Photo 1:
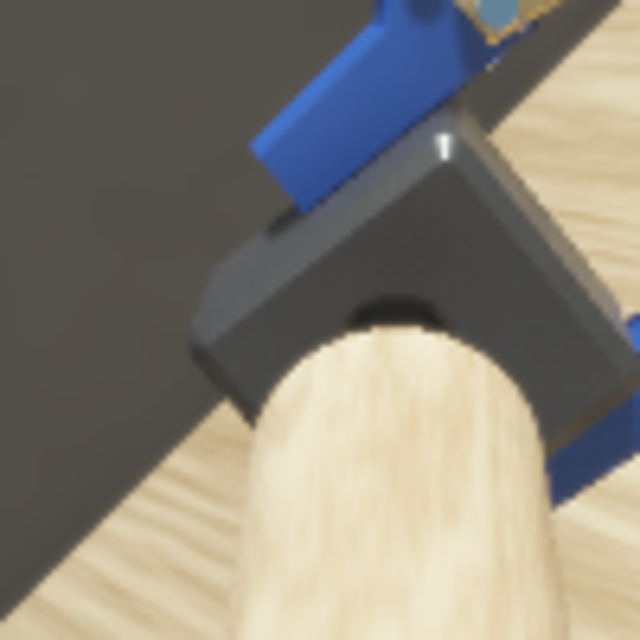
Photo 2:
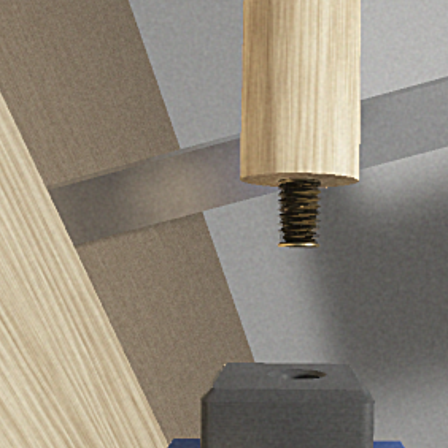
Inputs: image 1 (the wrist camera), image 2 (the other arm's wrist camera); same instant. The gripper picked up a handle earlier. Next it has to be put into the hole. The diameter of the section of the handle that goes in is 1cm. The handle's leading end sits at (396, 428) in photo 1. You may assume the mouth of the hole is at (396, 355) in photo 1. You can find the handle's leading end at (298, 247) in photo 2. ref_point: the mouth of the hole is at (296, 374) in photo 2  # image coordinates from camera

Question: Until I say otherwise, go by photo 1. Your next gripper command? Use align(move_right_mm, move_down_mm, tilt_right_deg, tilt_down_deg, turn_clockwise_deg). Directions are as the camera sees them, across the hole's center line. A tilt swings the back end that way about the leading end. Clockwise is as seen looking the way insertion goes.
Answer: align(0.0, 0.0, 0, 0, 0)
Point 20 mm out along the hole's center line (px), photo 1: (396, 403)
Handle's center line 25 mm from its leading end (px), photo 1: (396, 505)
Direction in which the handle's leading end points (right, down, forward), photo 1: [-0.02, -0.23, 0.97]
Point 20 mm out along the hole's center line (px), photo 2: (298, 287)
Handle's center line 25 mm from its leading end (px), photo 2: (300, 133)
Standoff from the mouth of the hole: 29.1 mm
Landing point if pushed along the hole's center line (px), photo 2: (296, 374)
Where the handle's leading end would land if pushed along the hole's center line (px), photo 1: (396, 355)
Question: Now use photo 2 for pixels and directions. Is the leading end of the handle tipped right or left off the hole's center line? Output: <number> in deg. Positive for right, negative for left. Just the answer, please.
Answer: 0
